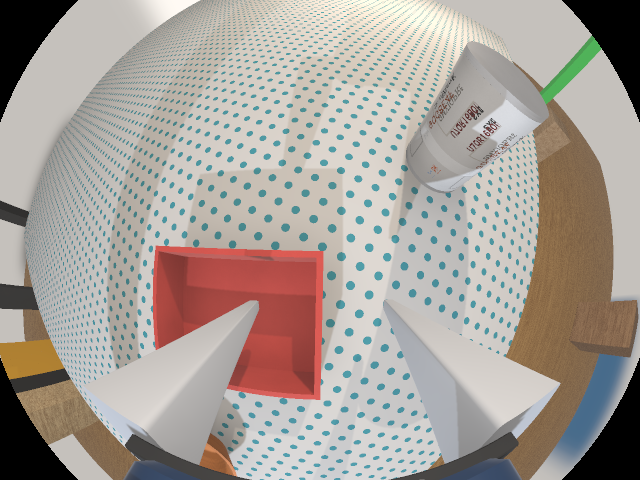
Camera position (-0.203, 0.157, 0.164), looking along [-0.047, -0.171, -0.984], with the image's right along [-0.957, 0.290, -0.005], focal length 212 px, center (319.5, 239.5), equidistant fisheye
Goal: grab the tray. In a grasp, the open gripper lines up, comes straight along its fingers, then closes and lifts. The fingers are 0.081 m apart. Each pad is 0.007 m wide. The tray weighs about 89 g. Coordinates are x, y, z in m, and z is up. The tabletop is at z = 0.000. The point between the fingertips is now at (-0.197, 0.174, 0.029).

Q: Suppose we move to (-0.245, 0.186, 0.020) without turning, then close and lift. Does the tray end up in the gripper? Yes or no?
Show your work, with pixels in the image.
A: Open fingertips: (333, 301) and (440, 293)
Their height above the table: 0.020 m
Way in: a finger hits the tray at (322, 323).
Answer: No
